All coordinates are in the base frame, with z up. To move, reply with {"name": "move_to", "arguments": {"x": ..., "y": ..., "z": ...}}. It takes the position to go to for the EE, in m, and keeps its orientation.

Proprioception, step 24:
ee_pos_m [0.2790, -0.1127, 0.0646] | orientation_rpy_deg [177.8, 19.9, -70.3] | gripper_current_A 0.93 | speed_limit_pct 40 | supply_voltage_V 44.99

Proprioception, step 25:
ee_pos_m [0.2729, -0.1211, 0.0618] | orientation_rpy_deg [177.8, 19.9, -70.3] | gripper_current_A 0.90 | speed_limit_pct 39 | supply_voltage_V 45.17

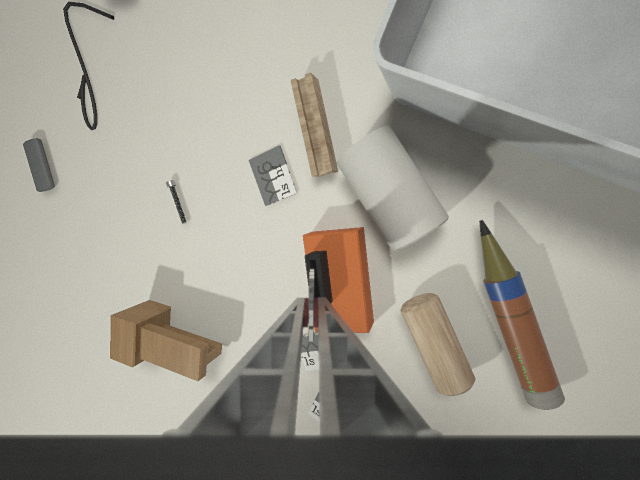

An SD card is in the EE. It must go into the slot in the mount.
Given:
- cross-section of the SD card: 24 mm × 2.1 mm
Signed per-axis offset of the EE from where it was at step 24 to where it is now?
[-0.0061, -0.0084, -0.0028]

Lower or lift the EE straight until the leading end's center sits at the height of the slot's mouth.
{"name": "move_to", "arguments": {"x": 0.2729, "y": -0.1211, "z": 0.0472}}
